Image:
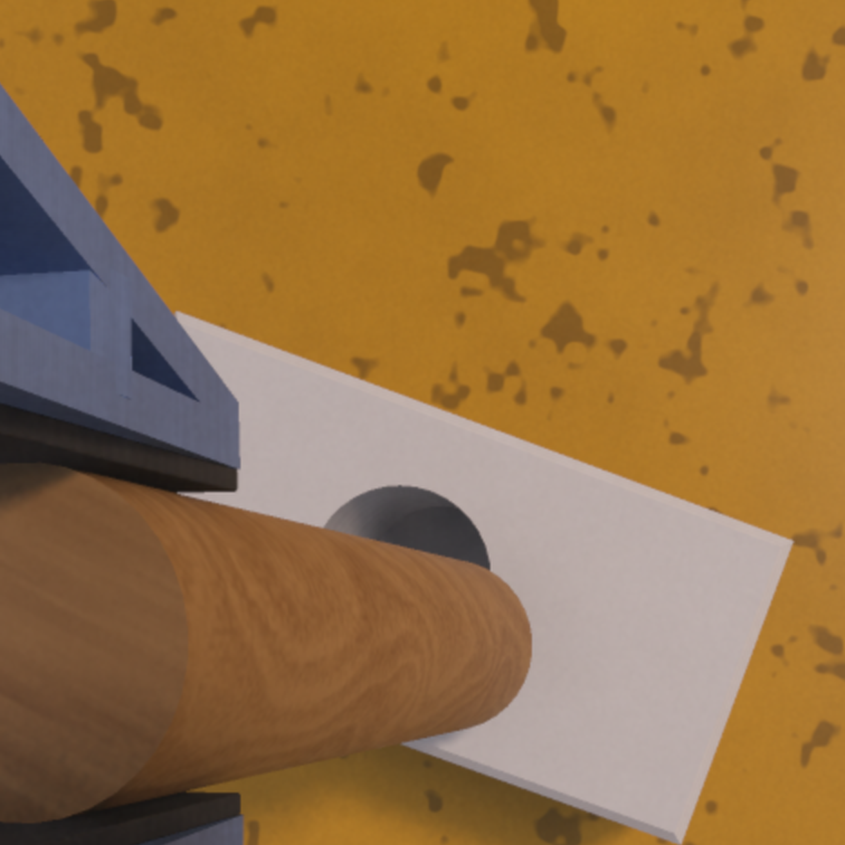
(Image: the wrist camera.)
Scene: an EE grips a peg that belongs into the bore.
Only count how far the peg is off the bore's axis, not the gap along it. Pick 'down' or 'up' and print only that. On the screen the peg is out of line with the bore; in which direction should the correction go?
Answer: up
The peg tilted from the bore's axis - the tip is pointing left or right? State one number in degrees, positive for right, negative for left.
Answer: 9.1
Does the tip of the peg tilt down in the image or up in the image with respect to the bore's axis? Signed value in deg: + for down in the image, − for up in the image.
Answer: 1.9
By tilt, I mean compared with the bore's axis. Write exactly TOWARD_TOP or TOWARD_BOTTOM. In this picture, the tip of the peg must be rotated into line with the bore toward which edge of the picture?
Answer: TOWARD_TOP
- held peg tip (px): x=449, y=645
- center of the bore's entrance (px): x=400, y=575
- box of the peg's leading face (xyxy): [369, 560, 532, 730]
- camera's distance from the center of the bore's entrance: 14.2 cm
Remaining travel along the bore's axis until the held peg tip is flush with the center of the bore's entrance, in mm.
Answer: Unclear from nearly end-on: roughly 1 to 16 mm. A side view would settle it.
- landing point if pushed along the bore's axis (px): x=461, y=643
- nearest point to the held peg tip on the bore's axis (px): x=384, y=573
